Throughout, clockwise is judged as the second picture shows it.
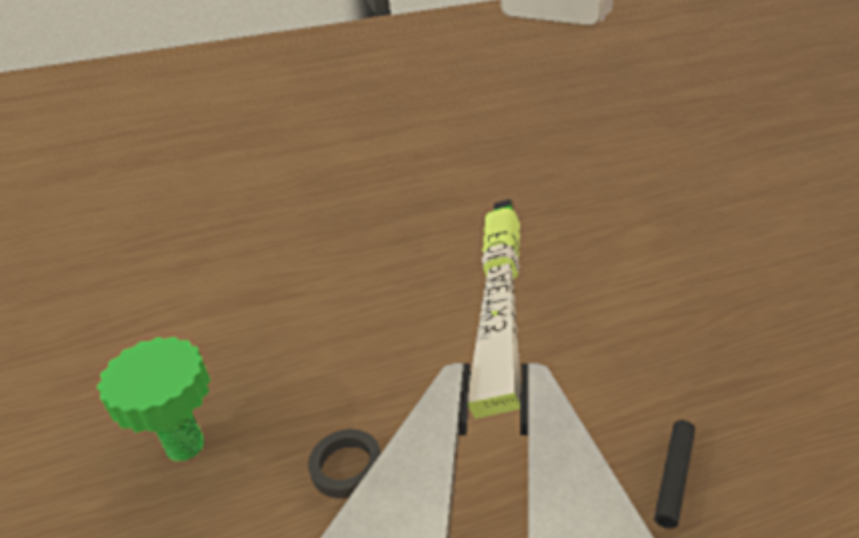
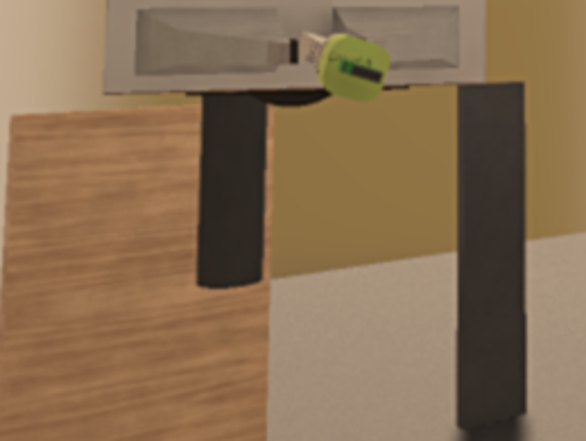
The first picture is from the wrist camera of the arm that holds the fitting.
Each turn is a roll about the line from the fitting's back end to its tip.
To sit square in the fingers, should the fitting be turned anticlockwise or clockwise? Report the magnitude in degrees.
18° anticlockwise

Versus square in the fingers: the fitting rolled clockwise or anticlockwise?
clockwise

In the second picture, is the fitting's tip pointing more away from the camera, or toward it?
toward
